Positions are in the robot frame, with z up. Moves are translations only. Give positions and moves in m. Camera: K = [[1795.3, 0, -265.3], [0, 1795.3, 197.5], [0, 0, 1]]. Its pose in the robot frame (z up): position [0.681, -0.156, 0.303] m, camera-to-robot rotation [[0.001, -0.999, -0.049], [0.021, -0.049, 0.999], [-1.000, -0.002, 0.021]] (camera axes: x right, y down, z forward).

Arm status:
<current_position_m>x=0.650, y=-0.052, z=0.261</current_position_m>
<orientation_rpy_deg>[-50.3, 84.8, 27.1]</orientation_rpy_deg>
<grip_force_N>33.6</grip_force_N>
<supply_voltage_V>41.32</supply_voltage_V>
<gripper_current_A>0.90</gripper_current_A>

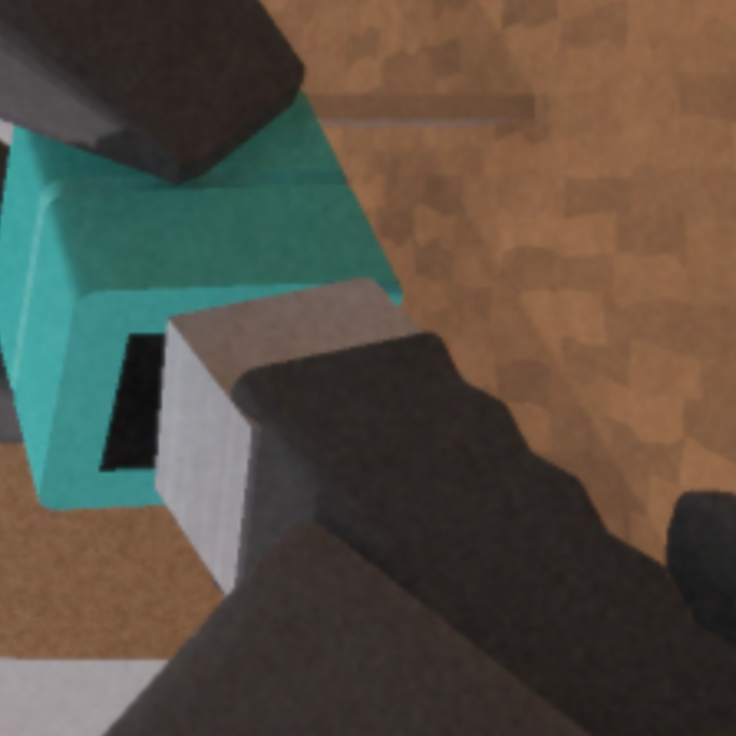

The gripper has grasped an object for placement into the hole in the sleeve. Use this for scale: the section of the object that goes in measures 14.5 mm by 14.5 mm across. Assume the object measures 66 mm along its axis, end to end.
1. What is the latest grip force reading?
33.6 N
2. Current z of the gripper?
0.261 m
